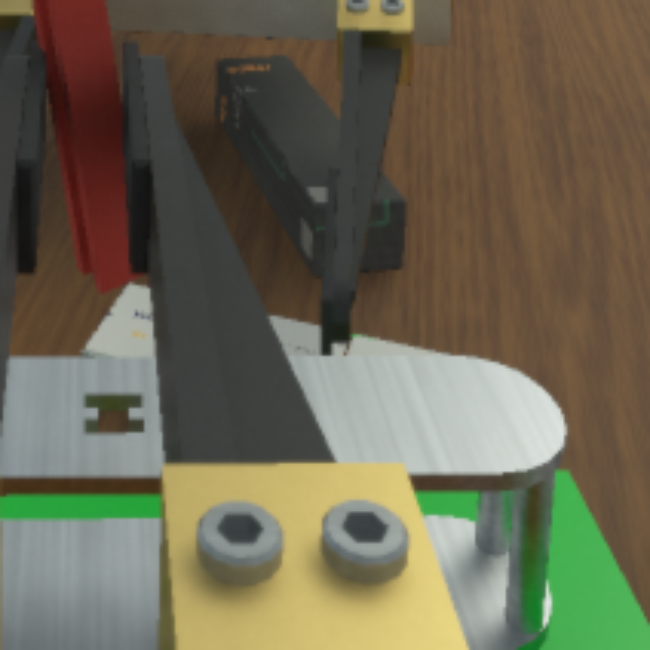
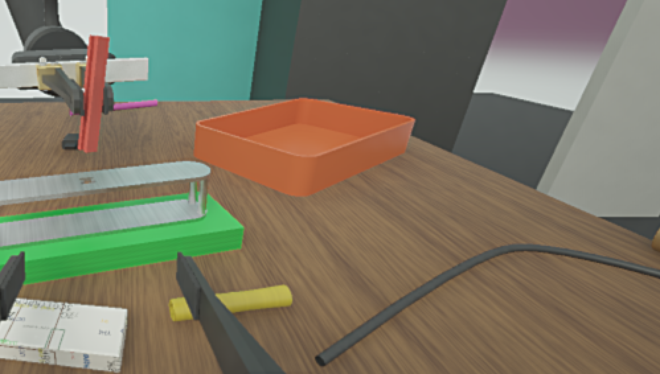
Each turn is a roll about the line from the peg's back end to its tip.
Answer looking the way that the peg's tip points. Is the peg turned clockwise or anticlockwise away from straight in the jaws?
anticlockwise

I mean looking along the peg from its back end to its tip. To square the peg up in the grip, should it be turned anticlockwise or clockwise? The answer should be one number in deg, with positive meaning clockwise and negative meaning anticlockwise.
28

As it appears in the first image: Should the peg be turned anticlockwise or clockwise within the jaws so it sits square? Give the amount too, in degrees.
28° clockwise

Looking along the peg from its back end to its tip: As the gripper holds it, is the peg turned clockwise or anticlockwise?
anticlockwise
